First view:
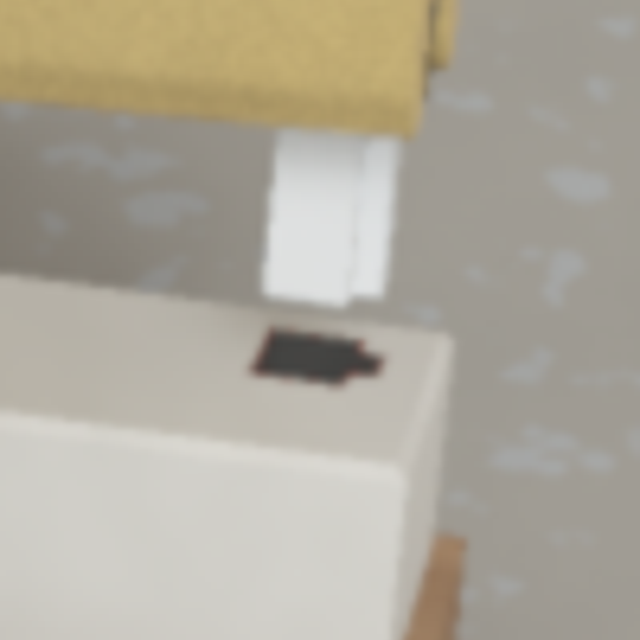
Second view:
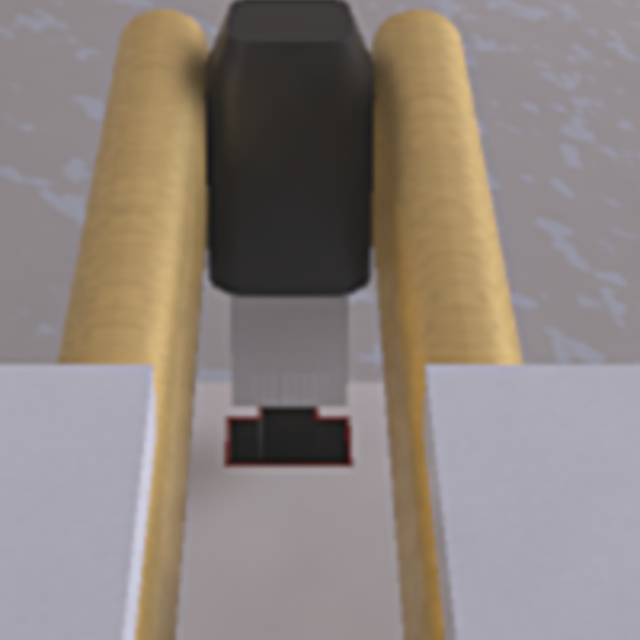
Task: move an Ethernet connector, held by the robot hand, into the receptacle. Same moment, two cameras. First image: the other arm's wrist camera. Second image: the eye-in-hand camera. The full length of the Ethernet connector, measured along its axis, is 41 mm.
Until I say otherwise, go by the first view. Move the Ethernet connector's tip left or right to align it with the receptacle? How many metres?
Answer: 0.000 m

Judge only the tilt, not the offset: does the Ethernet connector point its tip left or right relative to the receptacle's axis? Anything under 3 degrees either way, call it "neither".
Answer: neither

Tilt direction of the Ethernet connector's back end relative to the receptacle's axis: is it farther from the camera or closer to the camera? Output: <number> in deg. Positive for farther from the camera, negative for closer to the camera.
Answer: 0
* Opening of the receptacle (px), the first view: [307, 357]
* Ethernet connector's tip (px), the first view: [315, 282]
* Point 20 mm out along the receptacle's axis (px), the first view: [329, 118]
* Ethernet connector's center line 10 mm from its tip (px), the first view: [326, 162]
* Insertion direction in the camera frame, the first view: [-0.12, 0.93, 0.34]
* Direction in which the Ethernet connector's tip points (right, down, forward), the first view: [-0.12, 0.93, 0.34]
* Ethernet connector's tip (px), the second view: [289, 387]
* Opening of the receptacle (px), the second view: [288, 441]
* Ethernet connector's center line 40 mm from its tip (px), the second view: [289, 29]
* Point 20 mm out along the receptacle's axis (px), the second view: [288, 273]
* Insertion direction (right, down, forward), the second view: [0.00, 0.94, 0.34]
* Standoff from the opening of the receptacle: 0.006 m
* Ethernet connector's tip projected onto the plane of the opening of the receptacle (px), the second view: [289, 440]
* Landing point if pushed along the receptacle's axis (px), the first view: [308, 358]

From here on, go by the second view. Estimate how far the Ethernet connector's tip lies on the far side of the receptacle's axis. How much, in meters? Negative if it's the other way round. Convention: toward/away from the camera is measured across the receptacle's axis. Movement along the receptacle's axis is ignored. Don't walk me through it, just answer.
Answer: 0.000
